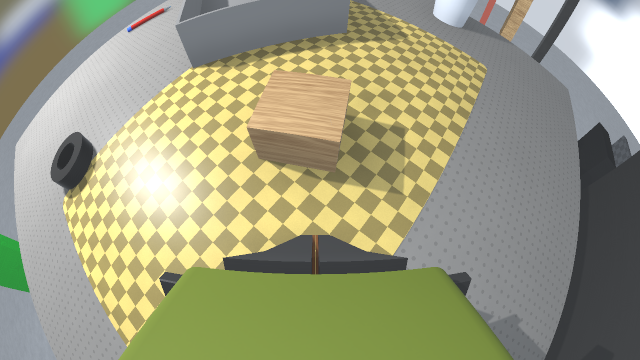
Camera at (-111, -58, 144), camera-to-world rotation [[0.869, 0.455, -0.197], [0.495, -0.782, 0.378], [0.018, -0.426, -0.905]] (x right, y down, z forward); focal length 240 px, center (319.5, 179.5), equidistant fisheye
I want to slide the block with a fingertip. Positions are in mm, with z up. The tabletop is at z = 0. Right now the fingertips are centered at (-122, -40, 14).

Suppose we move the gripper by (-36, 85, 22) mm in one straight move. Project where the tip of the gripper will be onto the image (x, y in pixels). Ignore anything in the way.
(333, 91)

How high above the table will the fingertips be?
36 mm

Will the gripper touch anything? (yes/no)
yes
